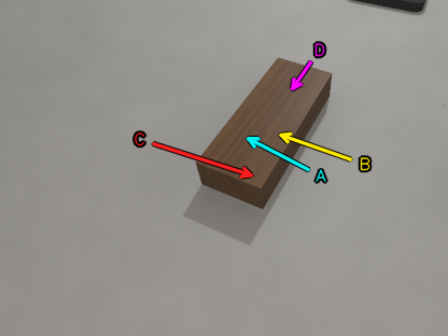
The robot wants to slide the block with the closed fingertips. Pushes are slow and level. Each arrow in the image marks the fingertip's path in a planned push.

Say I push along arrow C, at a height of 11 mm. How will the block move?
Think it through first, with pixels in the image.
The push goes from [153, 143] to [251, 175].
In the image, it goes mostly right.
The center of mass is at [271, 125].
The push's line passes below the center of mass.
Pushing right, below the center of mass, turns it counterclockwise.
Answer: It slides, and turns counterclockwise by about 30° (seen from above).
